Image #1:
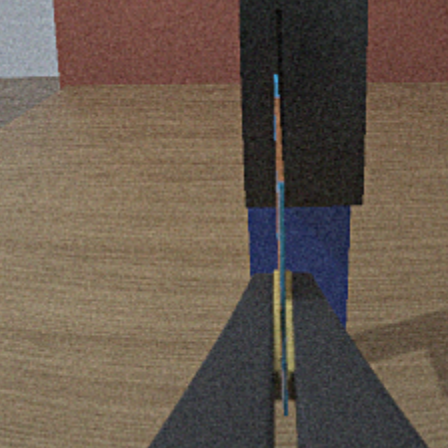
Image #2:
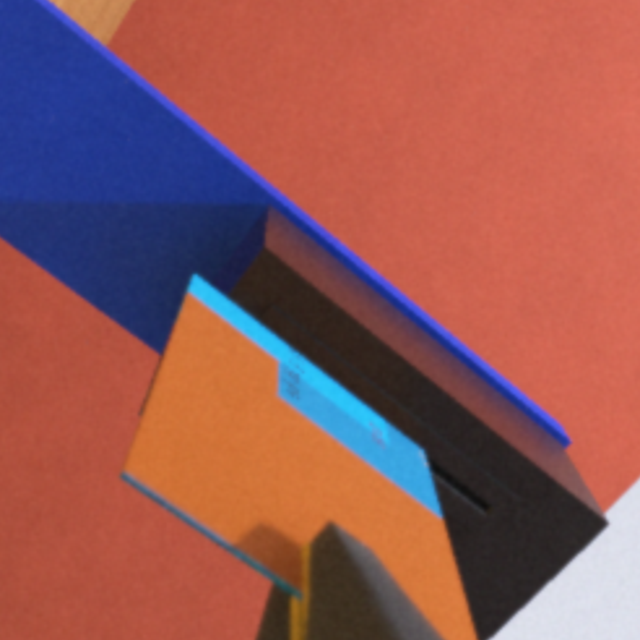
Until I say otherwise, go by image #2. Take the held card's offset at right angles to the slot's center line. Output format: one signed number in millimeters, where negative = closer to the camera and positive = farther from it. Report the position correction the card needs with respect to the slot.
15
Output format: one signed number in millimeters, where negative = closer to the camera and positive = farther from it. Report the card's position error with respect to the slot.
-15
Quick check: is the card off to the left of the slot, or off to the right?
It's off to the left.
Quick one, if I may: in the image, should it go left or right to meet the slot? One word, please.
right
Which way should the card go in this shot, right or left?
It should go right.
